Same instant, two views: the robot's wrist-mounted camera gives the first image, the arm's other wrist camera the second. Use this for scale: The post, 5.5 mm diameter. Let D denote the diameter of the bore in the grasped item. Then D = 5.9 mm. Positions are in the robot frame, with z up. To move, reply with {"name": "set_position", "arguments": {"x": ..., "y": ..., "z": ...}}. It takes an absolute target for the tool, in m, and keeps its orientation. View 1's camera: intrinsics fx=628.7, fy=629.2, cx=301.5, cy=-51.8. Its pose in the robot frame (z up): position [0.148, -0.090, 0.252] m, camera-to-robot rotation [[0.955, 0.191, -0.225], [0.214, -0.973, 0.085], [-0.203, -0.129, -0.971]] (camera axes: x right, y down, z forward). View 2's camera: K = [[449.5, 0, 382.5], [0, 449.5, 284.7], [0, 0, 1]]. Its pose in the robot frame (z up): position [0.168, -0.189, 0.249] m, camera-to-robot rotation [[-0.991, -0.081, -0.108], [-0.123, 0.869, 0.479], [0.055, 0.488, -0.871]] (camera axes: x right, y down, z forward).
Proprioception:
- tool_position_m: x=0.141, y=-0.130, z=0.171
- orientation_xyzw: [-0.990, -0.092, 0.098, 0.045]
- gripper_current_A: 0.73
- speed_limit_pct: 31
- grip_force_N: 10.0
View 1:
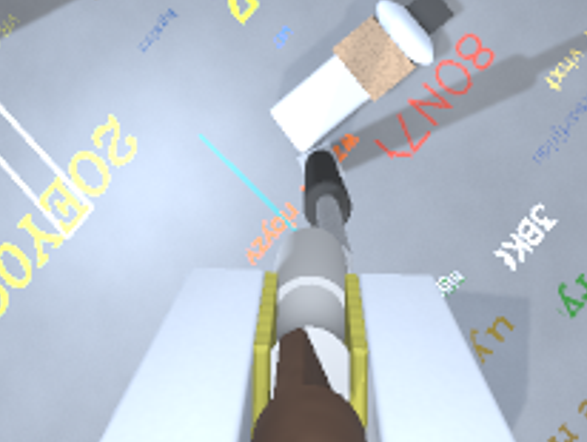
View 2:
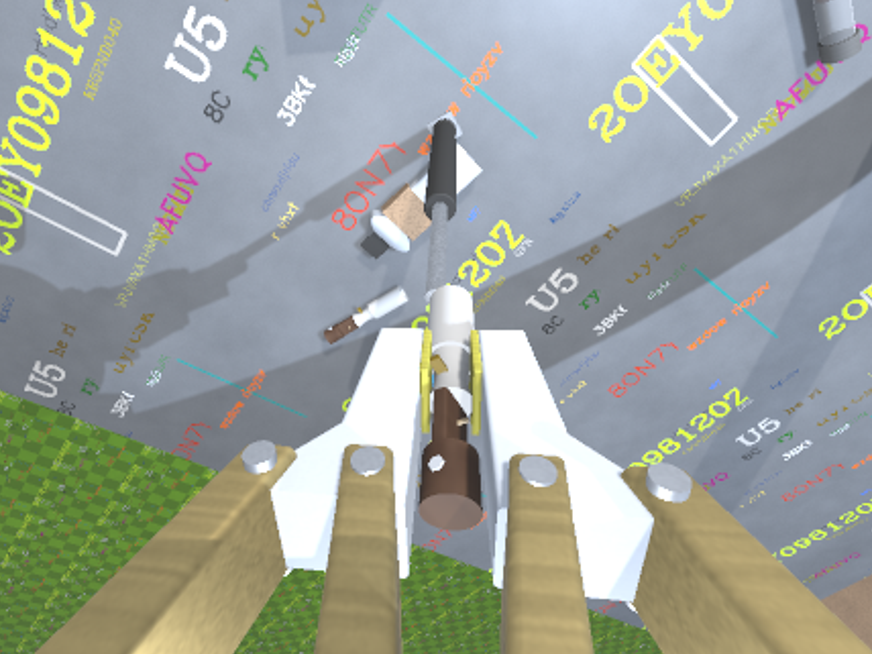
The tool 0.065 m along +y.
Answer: {"name": "set_position", "arguments": {"x": 0.141, "y": -0.065, "z": 0.171}}
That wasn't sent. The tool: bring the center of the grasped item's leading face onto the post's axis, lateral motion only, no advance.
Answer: {"name": "set_position", "arguments": {"x": 0.145, "y": -0.129, "z": 0.170}}
